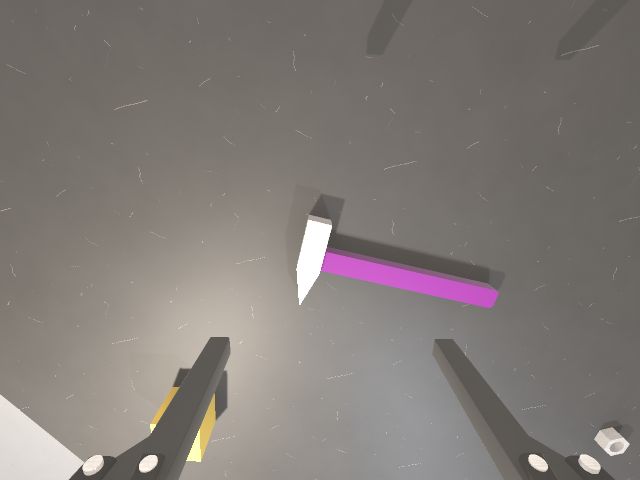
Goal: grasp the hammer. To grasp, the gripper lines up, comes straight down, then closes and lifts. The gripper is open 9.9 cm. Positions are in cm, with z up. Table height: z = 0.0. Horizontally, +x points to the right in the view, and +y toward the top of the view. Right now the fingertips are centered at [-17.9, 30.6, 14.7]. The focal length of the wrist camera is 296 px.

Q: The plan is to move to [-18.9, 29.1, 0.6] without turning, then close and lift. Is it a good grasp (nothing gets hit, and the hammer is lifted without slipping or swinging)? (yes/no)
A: no
